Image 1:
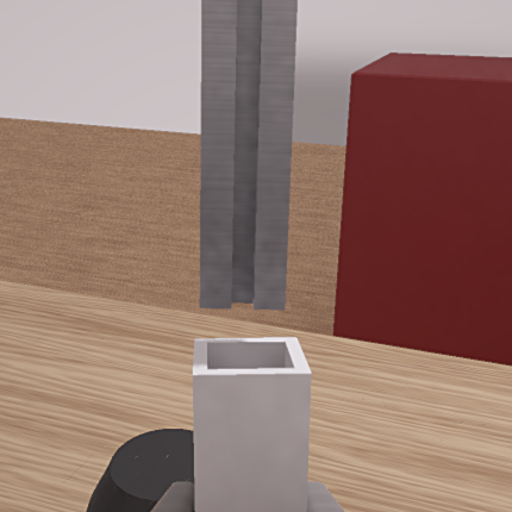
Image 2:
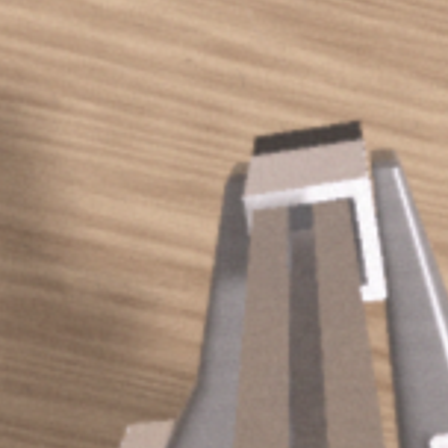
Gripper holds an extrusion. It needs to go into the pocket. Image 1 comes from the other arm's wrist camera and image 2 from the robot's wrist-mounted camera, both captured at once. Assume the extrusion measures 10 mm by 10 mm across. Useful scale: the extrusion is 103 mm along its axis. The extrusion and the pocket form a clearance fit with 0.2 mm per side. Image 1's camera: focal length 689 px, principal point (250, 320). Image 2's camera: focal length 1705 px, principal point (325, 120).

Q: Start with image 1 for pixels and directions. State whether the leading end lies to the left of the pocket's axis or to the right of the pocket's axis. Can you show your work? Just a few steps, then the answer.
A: Leading end at (242, 298), pocket at (248, 354)
Gap along the axis ≈ 6.7 mm
Pushed straight in, it lands at (242, 350)
Its miss has a component of 6.8 px to the left
Scale that way ≈ 7.97 px/mm
Offset = 6.8 / 7.97 = 0.9 mm
Final answer: Left

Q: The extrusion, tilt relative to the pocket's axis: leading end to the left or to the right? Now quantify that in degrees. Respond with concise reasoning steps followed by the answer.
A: Leading end at (242, 298)
30 mm back along its center line: (248, 38)
If it were straight, that would be at (243, 38)
The difference has a component of 5.1 px to the right
At about 8.94 px/mm, that's 5.1 / 8.94 = 0.6 mm
Its rear end leans asin(0.6 / 30) = 1° that way, so its leading end points to the left
Final answer: Left, 1°

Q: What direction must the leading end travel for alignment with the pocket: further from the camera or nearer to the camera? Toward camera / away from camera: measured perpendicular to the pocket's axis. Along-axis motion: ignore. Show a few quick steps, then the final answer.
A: Image 1: leading end at (242, 298), pocket at (248, 354)
Image 2: leading end at (305, 250), pocket at (315, 247)
Let g be the gap along the axis, d the offset away from image 1's camera, and s the offset to the right in image 1
s ≈ -0.8 mm
In image 1 it looks 6.9 mm out along the axis: 0.95 g + 0.32 d = 6.9
In image 2 it looks 0.3 mm out along the axis: 0.26 g - 0.96 d - 0.1 s = 0.3
Solving: g = 6.7 mm, d = 1.6 mm
Final answer: Nearer

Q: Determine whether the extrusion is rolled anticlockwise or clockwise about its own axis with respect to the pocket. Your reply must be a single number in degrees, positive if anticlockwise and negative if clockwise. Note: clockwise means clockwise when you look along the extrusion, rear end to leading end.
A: -3
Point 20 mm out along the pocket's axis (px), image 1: (249, 191)
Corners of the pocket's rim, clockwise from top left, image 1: (207, 342), (285, 341), (295, 368), (207, 369)
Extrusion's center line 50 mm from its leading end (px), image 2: (312, 419)
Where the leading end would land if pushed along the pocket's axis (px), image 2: (306, 234)

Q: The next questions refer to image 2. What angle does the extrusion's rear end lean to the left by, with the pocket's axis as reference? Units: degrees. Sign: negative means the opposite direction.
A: -1
